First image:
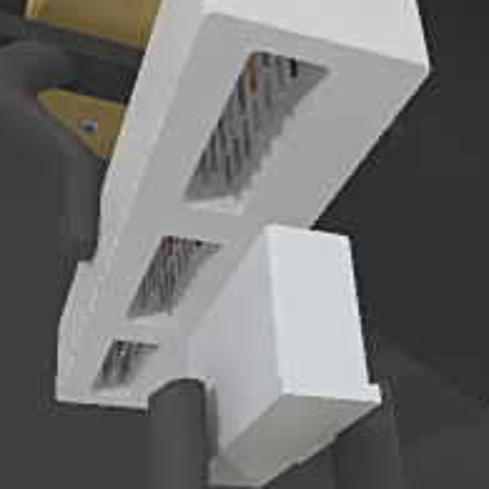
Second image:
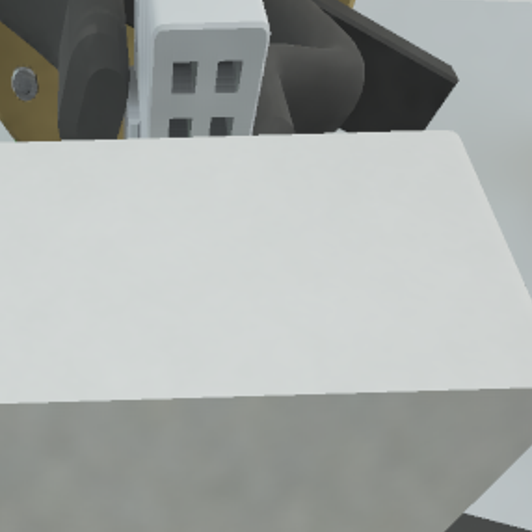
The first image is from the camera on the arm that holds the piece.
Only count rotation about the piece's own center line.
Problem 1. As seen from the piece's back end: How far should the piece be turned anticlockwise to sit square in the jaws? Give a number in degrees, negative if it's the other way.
20
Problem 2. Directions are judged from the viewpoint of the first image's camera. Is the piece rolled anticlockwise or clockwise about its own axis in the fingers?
clockwise
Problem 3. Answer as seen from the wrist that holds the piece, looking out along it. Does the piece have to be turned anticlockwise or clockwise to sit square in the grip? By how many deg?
anticlockwise, 20°
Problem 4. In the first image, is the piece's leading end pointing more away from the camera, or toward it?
away
